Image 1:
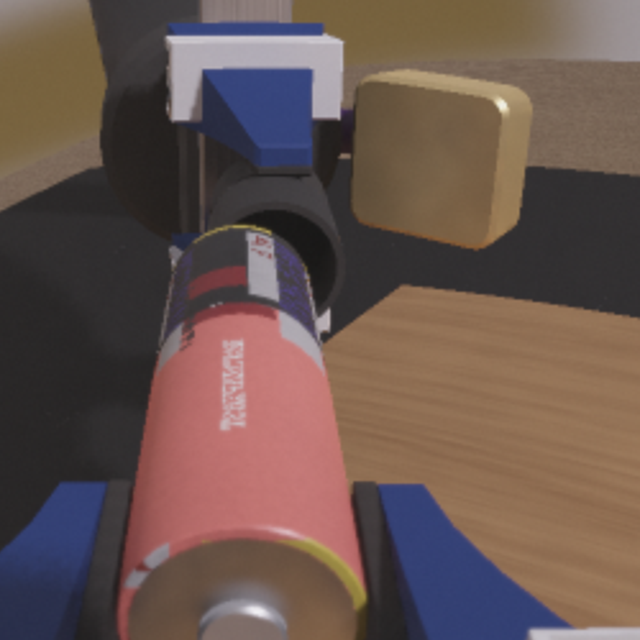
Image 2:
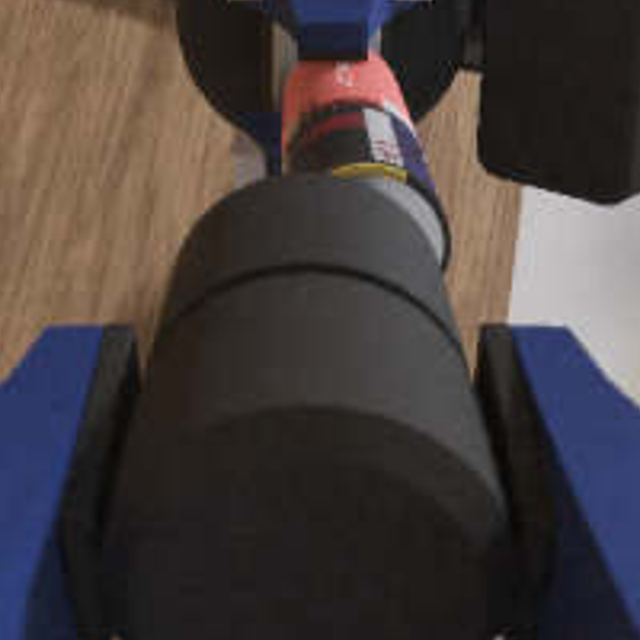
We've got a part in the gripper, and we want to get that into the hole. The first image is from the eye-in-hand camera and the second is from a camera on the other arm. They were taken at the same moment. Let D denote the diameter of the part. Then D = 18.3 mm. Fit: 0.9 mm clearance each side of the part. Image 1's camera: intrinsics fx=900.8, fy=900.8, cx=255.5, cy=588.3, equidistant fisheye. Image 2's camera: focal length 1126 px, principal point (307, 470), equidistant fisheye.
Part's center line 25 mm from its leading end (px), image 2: (354, 175)
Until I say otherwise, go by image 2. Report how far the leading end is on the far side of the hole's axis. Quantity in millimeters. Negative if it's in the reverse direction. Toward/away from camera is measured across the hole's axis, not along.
6
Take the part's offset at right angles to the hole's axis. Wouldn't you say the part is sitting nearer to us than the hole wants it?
No
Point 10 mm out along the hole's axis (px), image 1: (276, 290)
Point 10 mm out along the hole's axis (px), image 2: (307, 258)
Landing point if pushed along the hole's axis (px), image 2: (380, 361)
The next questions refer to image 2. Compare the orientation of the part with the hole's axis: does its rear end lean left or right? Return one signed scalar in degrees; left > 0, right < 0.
1
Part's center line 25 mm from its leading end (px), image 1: (240, 374)
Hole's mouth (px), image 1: (274, 268)
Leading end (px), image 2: (366, 249)
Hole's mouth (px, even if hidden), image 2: (307, 303)
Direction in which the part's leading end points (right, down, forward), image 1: [-0.02, -0.65, 0.76]
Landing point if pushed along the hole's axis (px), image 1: (240, 232)
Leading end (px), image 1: (239, 289)
